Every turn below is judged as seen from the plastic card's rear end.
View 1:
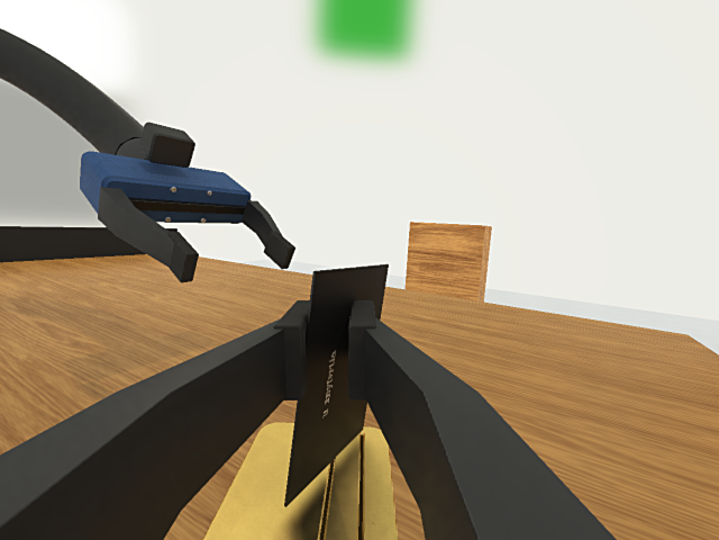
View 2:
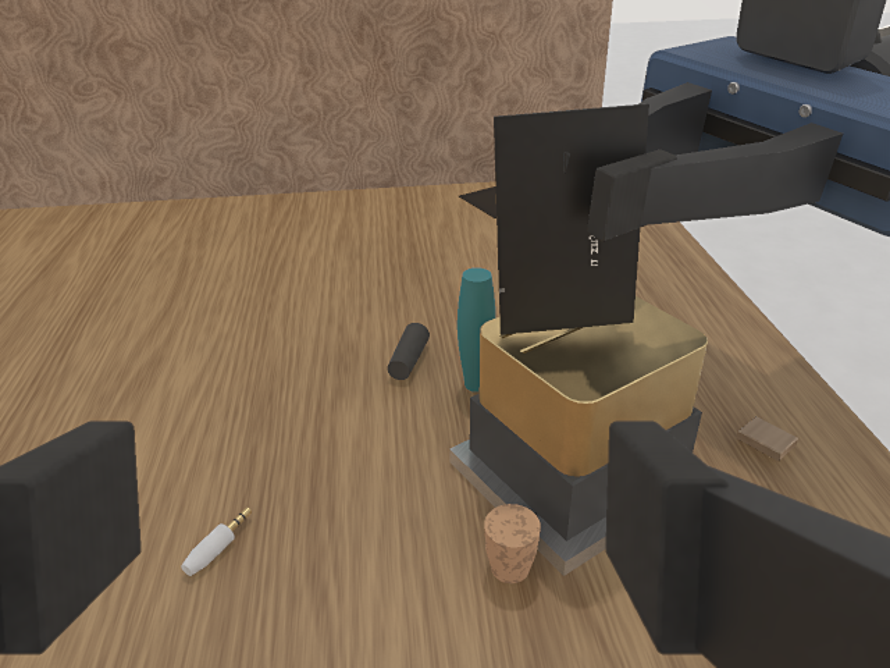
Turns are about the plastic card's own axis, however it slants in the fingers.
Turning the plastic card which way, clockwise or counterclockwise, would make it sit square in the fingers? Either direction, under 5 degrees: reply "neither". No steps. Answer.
counterclockwise
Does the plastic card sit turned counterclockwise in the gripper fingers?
no
